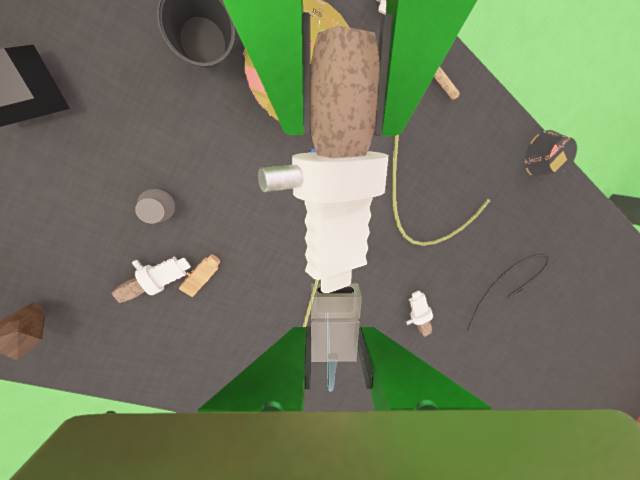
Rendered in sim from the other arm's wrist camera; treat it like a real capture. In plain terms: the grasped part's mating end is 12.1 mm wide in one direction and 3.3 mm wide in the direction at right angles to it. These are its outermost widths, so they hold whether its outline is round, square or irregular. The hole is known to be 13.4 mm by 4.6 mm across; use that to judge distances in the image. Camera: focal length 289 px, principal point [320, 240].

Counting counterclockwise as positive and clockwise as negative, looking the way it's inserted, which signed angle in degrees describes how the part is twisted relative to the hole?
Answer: 31°

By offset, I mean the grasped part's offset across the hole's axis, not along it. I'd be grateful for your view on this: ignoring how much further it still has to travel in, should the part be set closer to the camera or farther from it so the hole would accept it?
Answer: farther

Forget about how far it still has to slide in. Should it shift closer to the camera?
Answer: No

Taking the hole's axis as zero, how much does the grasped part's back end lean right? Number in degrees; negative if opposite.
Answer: 0

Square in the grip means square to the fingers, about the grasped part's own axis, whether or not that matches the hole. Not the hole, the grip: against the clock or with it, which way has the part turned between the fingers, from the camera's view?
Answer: against

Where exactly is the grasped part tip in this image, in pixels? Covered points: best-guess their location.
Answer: [336, 286]

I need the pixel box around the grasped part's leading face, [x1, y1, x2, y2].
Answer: [321, 281, 349, 293]

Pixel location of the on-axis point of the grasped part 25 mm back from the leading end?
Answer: [338, 219]

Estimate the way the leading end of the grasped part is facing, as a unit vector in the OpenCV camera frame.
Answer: [-0.01, 0.91, 0.40]

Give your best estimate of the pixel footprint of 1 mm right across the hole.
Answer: 2.8

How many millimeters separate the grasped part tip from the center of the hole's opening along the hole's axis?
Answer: 2.8 mm

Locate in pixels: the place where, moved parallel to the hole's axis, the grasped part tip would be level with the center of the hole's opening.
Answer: [335, 293]
